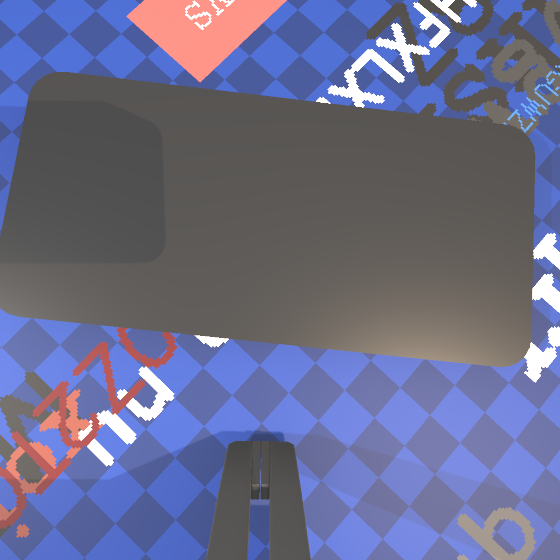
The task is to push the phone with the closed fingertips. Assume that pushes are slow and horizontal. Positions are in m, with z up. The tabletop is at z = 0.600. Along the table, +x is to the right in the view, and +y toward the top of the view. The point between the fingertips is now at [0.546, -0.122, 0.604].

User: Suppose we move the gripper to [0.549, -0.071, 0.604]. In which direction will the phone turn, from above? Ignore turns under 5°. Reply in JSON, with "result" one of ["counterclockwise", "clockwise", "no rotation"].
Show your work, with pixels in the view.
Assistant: The push goes from [261, 446] to [271, 270].
In the view, it goes mostly up.
The center of mass is at [275, 219].
The push's line passes through the center of mass.
Pushing up, through the center of mass, slides it with almost no turn.
Answer: {"result": "no rotation"}
